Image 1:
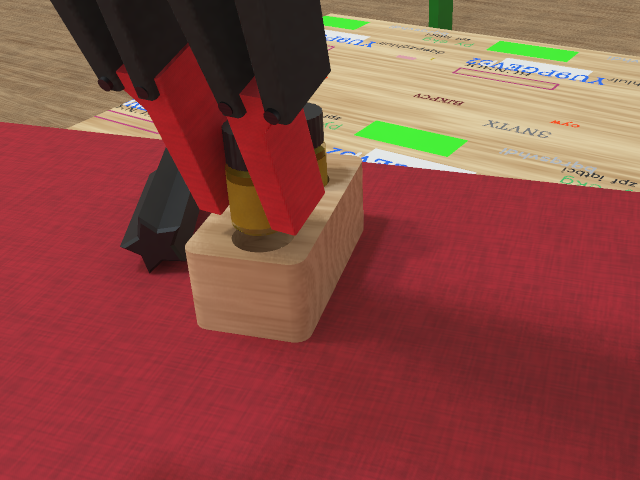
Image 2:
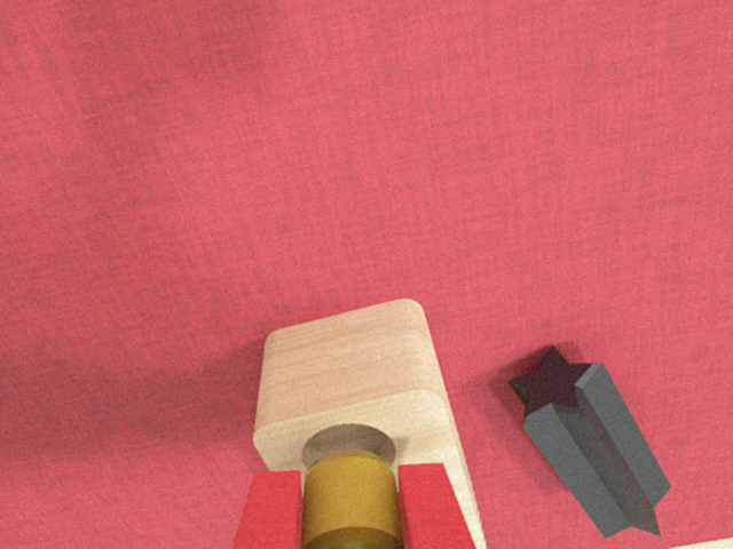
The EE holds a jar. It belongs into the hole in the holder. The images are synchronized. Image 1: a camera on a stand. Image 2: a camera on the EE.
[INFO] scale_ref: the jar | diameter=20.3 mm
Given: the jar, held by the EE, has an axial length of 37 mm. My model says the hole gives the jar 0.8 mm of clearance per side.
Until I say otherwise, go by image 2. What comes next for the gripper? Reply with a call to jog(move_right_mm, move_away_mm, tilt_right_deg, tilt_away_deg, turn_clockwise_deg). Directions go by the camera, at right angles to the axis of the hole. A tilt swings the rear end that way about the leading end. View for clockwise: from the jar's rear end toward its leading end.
jog(0.0, 0.1, 0, 0, 0)
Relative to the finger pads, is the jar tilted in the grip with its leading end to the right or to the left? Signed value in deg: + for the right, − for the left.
0
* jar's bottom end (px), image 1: (261, 223)
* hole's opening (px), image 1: (263, 235)
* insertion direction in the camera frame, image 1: [0.05, 0.85, 0.52]
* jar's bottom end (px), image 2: (349, 472)
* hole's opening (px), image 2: (348, 455)
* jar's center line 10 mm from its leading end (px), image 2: (351, 512)
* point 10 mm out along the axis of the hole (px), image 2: (350, 493)
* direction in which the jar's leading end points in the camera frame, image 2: [-0.06, -0.57, 0.82]
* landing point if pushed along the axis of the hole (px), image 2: (348, 455)
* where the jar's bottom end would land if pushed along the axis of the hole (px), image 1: (263, 235)
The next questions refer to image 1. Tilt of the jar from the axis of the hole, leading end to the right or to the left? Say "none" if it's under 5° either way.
none
